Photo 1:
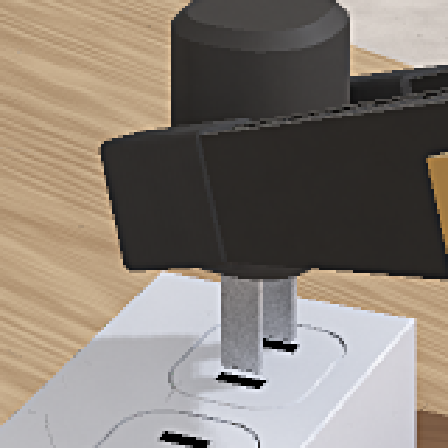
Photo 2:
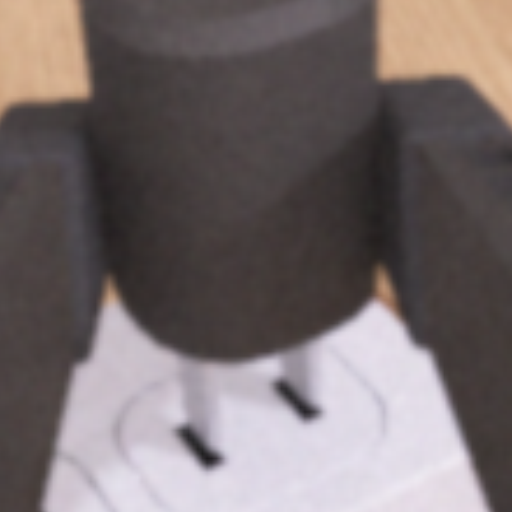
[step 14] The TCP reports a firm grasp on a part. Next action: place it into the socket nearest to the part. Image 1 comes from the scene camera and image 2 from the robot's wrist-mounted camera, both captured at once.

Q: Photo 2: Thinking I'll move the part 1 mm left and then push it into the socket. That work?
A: Not yet. Tilt the part's top 2.9 degrees left, pivoting on its tip. Then make that move, and push it straight in.
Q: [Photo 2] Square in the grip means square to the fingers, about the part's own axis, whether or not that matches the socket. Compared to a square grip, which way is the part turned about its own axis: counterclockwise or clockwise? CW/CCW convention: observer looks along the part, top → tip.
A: counterclockwise
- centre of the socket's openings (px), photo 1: (257, 362)
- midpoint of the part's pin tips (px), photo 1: (259, 353)
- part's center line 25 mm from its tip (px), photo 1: (259, 200)
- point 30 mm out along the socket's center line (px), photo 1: (254, 183)
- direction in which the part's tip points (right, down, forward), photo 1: [0.00, 0.96, 0.28]
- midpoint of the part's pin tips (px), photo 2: (252, 411)
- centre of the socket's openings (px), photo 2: (248, 421)
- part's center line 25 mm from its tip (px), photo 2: (241, 231)
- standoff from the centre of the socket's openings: 1 mm
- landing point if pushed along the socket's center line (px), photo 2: (253, 419)
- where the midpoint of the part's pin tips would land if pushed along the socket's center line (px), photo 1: (259, 360)
